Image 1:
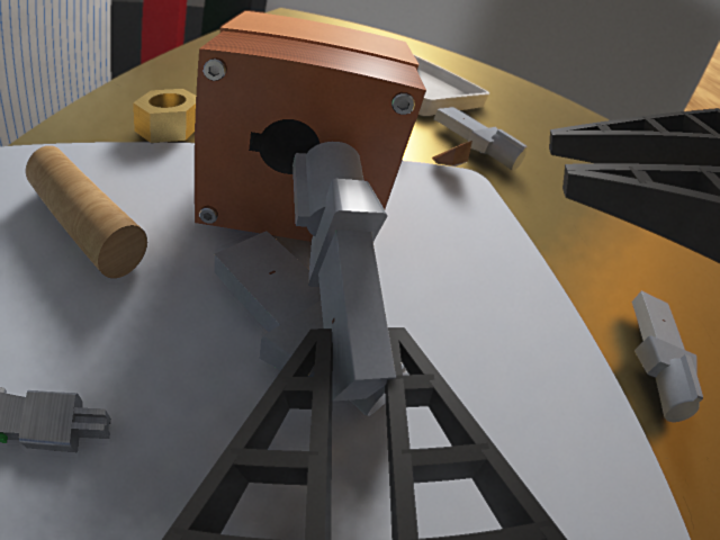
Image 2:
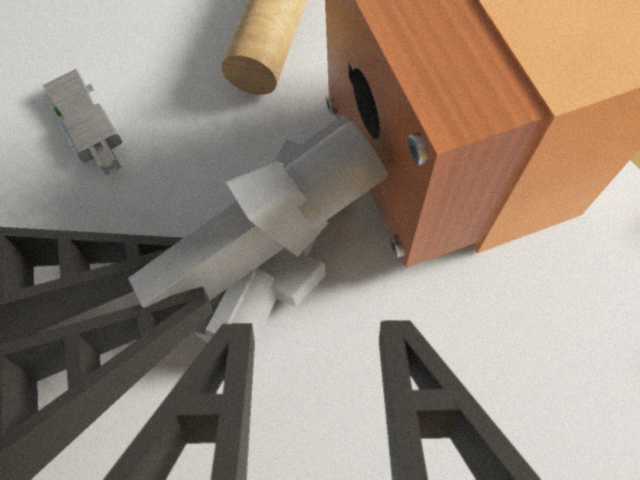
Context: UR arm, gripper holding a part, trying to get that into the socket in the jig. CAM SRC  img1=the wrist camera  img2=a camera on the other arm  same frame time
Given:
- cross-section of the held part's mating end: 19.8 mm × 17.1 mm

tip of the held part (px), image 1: [331, 161]
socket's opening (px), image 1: [289, 147]
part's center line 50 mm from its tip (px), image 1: [351, 318]
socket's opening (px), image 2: [365, 104]
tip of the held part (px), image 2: [369, 148]
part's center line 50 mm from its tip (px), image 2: [211, 261]
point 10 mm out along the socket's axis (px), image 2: [330, 115]
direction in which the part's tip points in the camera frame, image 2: [0.82, -0.57, -0.08]
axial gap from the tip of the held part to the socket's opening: 4 mm
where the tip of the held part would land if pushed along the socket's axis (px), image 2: [385, 143]
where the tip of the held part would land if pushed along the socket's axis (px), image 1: [331, 154]
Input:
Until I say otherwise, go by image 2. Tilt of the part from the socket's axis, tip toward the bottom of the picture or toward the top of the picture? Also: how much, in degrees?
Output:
up, 17 degrees
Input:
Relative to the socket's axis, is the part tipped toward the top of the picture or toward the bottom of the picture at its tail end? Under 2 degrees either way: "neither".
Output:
down
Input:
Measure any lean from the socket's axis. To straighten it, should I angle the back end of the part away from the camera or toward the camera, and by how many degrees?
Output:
Toward the camera, 8 degrees
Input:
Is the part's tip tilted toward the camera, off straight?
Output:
Yes.
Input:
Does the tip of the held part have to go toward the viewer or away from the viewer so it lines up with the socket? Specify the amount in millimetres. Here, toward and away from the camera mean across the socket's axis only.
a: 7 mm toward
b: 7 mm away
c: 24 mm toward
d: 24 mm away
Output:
b
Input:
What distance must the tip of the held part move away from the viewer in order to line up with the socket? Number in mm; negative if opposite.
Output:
+7
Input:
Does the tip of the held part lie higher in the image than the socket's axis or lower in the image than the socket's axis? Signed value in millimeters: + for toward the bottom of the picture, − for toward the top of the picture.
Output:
+11
